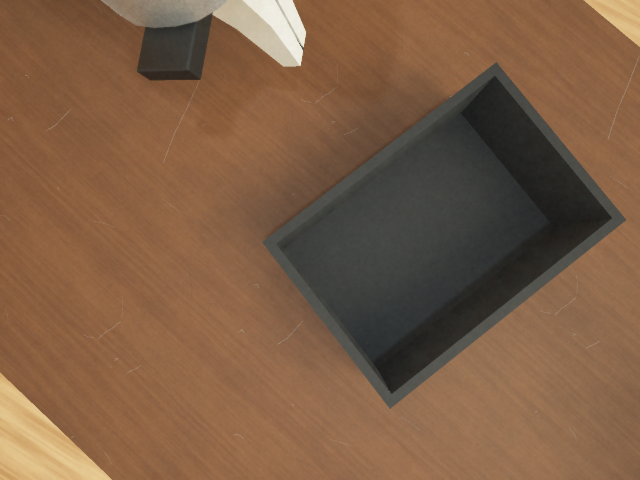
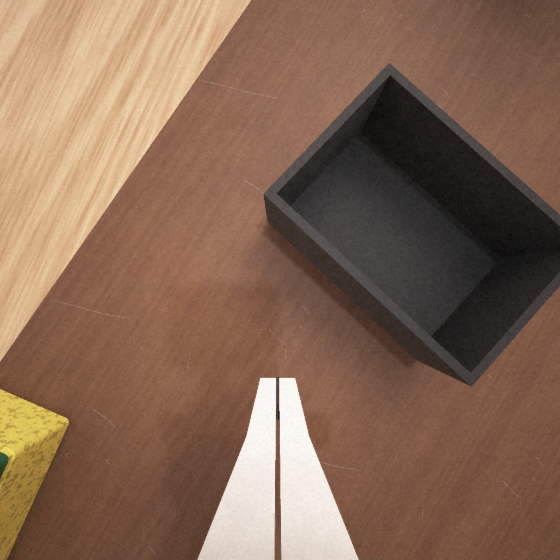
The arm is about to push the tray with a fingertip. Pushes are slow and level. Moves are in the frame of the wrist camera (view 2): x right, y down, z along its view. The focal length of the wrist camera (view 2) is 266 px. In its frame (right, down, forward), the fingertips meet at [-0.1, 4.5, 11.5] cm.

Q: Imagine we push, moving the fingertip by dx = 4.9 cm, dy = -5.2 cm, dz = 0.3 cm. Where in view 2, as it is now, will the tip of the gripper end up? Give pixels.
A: [387, 263]

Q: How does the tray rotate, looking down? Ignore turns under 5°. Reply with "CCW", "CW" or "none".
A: none

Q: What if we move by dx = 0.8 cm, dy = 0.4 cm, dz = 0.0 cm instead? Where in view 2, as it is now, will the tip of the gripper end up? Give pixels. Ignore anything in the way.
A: [296, 392]

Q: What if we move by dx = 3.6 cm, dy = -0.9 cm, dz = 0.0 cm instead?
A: [361, 362]

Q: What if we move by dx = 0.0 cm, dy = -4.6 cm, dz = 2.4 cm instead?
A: [278, 277]

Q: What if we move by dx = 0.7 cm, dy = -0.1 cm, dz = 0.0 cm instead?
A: [293, 381]
